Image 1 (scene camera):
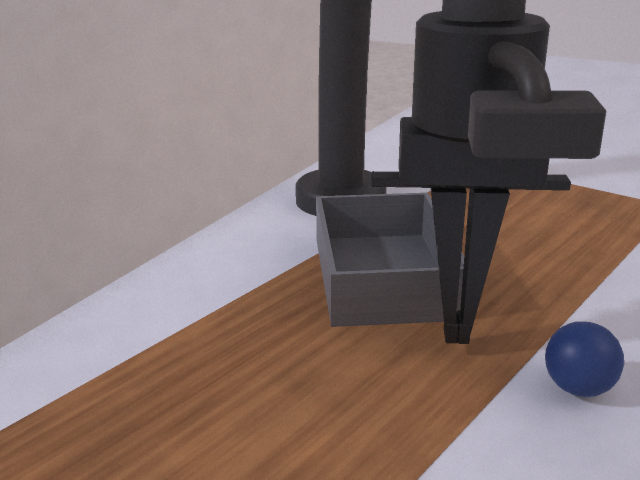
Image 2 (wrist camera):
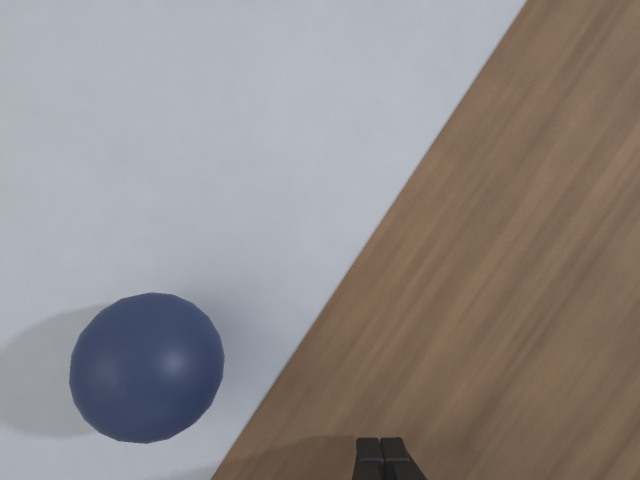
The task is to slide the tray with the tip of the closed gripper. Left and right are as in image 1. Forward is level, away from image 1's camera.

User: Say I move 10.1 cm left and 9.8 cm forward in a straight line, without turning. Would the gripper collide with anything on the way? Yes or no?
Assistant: Yes
